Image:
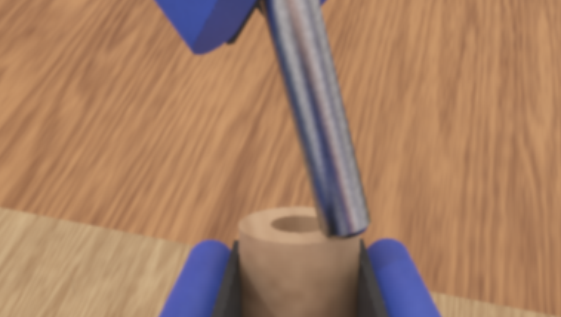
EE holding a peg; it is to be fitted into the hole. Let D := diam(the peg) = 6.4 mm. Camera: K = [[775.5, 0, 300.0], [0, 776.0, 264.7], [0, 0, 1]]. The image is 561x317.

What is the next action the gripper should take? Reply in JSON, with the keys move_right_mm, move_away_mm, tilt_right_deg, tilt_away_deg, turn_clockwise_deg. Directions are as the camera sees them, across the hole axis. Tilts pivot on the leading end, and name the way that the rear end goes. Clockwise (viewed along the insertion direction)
{"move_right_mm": -6.1, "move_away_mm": 5.5, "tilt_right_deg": 15, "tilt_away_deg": 0, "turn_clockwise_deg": 0}
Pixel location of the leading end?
[347, 232]
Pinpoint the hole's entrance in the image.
[299, 223]
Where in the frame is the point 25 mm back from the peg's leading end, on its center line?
[296, 27]
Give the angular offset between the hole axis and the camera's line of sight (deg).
72°
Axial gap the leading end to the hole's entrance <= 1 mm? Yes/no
Yes
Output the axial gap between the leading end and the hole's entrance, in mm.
0.7 mm
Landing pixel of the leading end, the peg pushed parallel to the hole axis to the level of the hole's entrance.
[347, 237]
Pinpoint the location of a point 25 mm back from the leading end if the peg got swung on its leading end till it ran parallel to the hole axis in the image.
[353, 19]
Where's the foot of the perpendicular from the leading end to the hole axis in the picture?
[299, 218]
